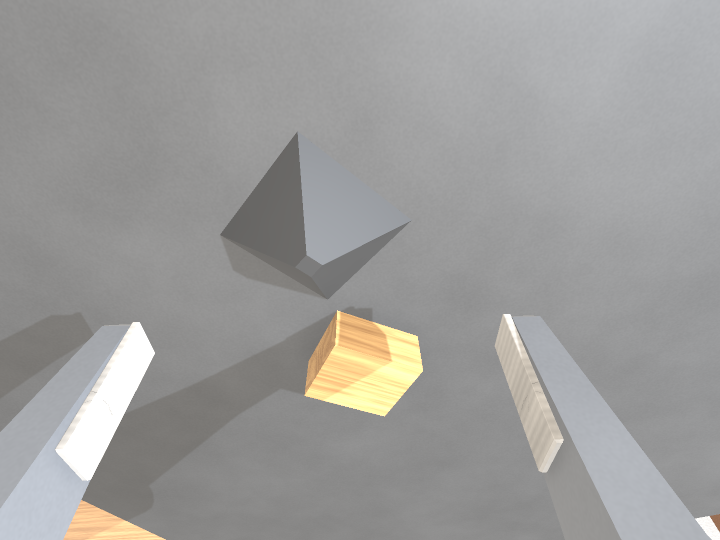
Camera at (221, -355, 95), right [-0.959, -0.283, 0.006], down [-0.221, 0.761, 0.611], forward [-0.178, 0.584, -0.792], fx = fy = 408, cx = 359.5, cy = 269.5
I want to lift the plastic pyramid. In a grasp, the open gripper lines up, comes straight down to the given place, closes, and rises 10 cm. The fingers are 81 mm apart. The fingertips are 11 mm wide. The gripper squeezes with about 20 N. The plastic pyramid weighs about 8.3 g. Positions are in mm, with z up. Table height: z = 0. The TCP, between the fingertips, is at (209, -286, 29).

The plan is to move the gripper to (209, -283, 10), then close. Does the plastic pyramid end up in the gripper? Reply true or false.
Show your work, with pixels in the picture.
Open fingertips: (178, 294) and (475, 287)
Their height above the table: 10 mm
Way in: clear.
The fingers overlap it by 3 mm from their tips.
They meet a corner or a slope.
That's too steep for friction to hold.
Answer: false

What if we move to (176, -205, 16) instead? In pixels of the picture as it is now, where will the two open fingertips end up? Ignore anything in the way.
(256, 467) and (466, 463)

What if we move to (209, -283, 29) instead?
(148, 346) and (491, 339)

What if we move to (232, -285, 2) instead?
(103, 250) and (395, 243)

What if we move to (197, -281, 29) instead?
(200, 359) and (533, 352)

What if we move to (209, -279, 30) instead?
(147, 356) and (485, 349)
